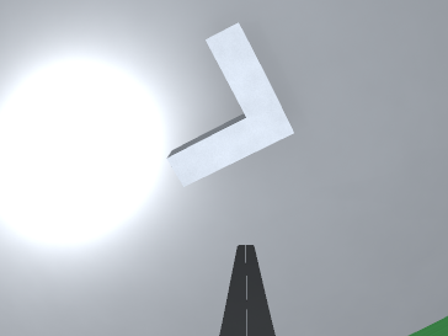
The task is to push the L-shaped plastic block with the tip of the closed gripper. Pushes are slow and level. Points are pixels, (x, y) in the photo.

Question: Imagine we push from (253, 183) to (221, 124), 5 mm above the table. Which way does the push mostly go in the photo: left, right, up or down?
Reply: up

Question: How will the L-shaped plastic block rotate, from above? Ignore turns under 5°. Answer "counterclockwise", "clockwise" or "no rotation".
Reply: clockwise
